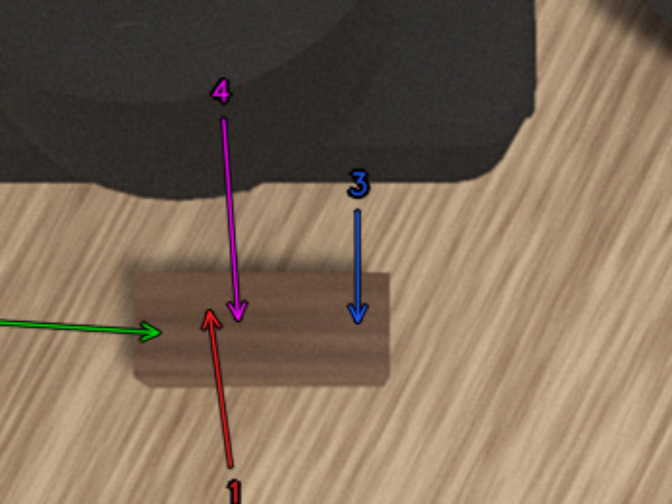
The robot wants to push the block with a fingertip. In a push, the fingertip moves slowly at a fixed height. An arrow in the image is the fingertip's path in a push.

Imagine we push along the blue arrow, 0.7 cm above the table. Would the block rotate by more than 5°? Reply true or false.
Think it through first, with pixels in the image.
The push goes from [357, 211] to [357, 321].
In the image, it goes mostly down.
The center of mass is at [264, 332].
The push's line passes right of the center of mass.
Pushing down, right of the center of mass, turns it clockwise.
Answer: true
